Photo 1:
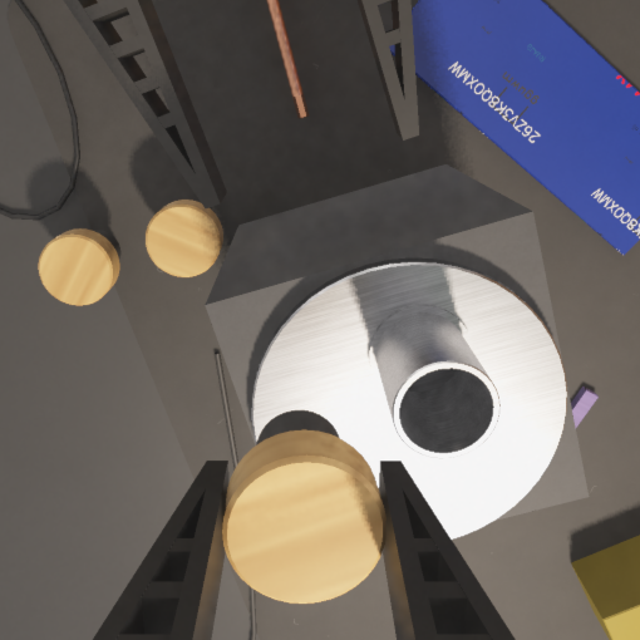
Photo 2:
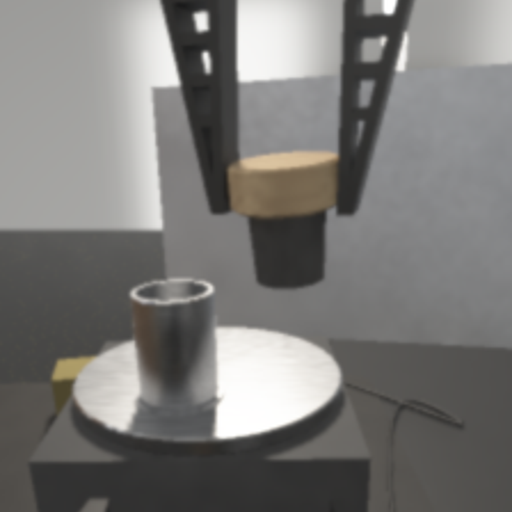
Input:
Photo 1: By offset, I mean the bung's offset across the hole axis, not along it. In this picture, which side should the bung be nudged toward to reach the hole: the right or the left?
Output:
It should be nudged toward the right.

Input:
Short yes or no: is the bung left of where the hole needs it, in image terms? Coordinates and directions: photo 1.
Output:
Yes

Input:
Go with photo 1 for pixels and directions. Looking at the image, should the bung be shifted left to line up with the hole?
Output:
No

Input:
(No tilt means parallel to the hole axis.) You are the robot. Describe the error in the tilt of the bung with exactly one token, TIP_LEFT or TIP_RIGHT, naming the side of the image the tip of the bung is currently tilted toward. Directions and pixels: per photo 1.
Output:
TIP_LEFT

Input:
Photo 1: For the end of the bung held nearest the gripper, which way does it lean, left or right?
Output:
right

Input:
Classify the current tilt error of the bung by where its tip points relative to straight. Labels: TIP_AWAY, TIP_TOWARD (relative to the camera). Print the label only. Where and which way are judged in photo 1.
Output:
TIP_AWAY
